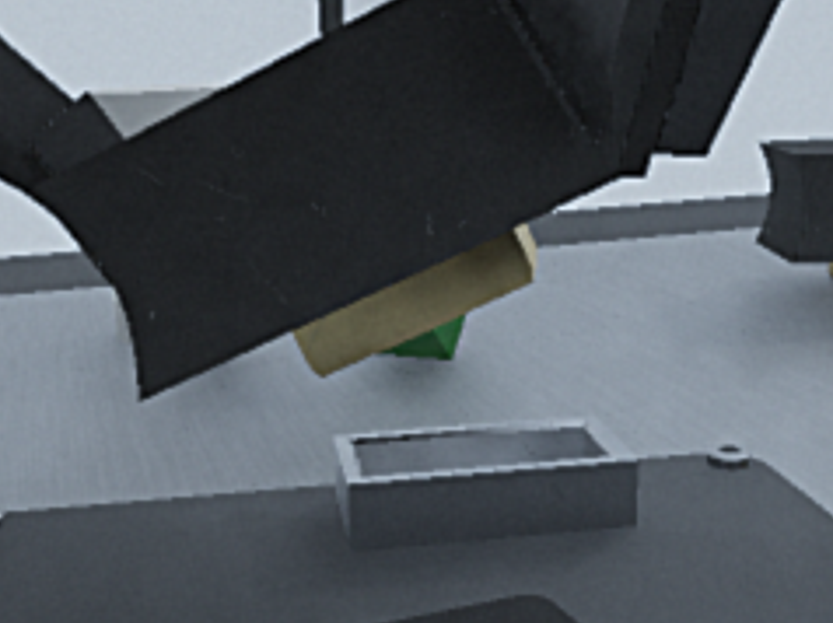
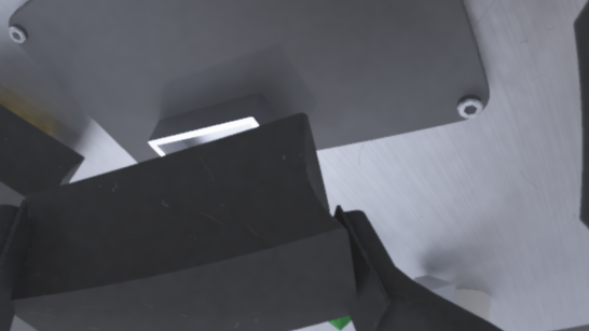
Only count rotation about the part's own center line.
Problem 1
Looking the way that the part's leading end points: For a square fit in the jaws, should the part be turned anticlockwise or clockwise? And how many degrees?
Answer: 25° clockwise

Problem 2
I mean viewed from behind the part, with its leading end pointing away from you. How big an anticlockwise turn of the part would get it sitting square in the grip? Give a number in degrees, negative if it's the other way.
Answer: -25

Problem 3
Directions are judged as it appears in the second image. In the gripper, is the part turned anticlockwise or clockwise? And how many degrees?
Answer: 25° anticlockwise

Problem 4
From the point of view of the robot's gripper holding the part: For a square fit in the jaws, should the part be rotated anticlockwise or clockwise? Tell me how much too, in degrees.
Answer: 25° clockwise
